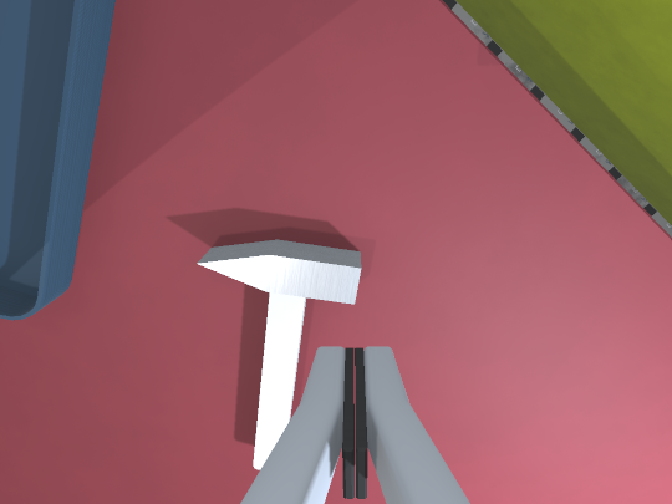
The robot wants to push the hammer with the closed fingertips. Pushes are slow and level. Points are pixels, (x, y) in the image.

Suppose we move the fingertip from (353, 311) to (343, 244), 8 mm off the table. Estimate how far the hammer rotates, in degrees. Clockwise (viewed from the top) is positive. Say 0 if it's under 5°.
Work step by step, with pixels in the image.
In the image, it goes mostly up.
The center of mass is at (294, 280).
The push's line passes right of the center of mass.
Pushing up, right of the center of mass, turns it counterclockwise.
Answer: -37
